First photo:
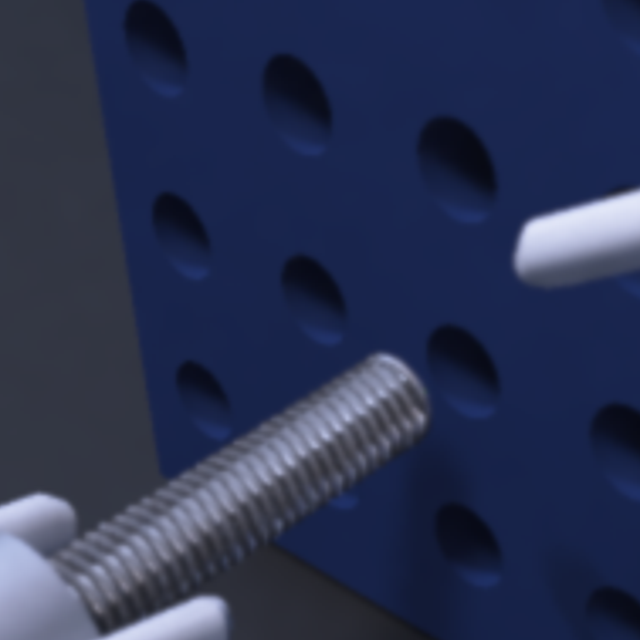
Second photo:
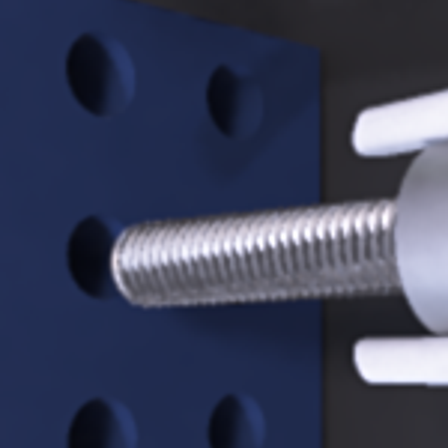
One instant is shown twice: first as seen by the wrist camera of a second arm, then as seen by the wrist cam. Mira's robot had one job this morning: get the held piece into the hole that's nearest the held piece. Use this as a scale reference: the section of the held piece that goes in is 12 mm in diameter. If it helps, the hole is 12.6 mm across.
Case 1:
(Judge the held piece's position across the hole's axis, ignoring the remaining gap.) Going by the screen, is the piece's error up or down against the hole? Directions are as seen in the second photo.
The error is down on the screen.

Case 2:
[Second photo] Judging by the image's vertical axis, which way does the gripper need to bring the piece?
Up

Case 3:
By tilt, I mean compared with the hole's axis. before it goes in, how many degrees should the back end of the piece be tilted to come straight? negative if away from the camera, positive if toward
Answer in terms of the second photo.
+3°

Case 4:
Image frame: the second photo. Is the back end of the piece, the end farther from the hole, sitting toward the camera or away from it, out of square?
Away from it

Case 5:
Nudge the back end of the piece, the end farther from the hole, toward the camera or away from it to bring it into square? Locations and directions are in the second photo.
Toward the camera
